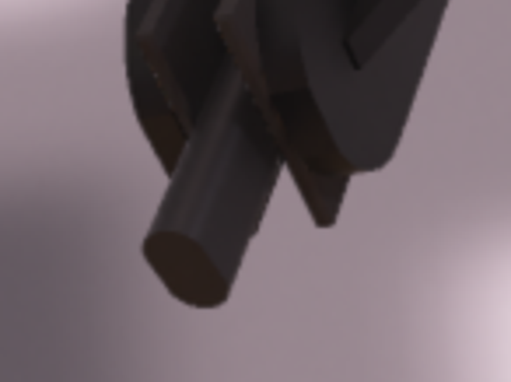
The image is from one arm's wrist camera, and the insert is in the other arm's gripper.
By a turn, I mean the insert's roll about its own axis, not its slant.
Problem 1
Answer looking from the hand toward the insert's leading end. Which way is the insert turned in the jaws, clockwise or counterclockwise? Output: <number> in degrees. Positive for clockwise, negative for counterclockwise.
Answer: 6
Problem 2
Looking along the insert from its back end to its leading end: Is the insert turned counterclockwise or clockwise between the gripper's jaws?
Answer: Clockwise
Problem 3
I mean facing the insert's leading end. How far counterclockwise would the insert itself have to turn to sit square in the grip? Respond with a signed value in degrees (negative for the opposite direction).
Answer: -6
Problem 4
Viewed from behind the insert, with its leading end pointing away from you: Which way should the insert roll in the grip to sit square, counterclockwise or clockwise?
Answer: Counterclockwise
